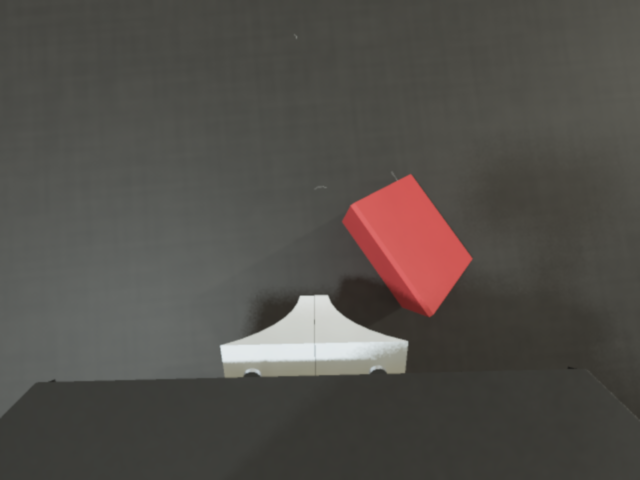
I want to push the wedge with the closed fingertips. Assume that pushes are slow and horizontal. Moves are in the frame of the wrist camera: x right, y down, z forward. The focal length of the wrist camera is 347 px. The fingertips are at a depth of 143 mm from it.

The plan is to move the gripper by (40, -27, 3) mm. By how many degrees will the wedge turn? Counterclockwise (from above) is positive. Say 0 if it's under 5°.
0

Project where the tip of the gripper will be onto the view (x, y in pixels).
(409, 245)

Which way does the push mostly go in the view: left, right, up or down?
right

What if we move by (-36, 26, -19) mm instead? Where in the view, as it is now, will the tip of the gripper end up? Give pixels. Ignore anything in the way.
(211, 394)
